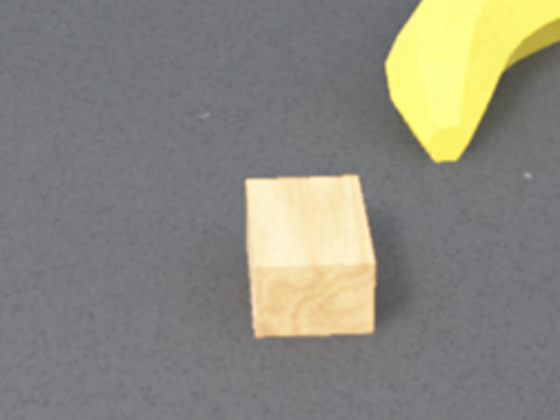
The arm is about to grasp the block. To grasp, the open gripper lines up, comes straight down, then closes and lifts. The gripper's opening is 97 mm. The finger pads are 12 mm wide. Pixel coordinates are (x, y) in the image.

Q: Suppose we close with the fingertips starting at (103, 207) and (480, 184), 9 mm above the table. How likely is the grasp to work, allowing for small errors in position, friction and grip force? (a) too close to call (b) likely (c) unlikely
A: c
